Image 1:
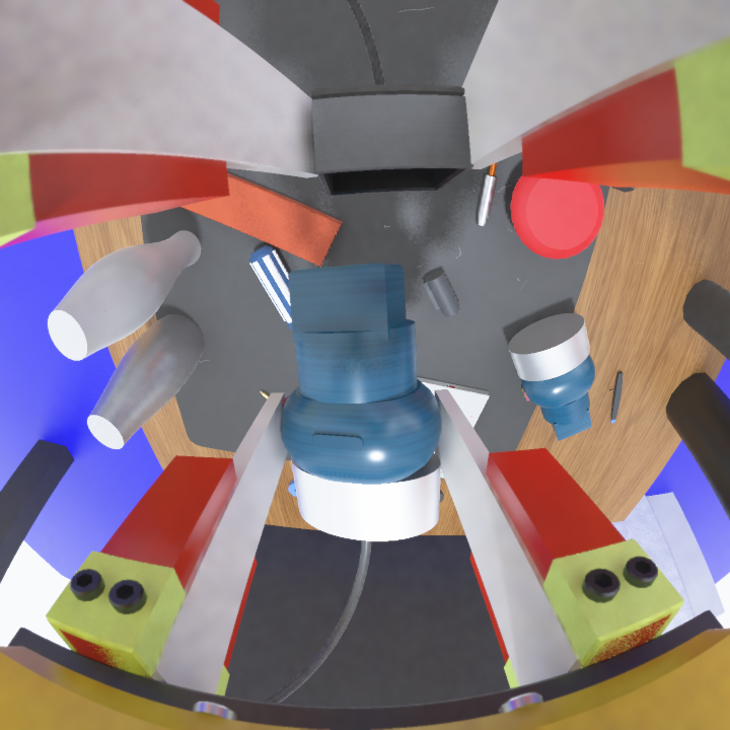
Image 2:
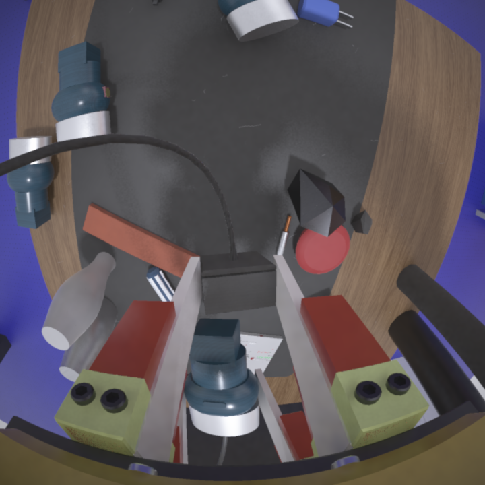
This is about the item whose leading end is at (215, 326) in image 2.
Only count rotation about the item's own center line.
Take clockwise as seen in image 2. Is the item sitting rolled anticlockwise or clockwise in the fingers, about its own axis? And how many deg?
clockwise, 17.3°

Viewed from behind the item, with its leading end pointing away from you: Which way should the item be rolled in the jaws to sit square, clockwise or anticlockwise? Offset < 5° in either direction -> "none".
clockwise

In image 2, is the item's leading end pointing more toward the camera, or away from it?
toward

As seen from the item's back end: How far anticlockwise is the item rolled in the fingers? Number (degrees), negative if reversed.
17.3

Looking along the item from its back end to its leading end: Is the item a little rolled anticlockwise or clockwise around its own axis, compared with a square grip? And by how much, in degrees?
anticlockwise, 17.3°
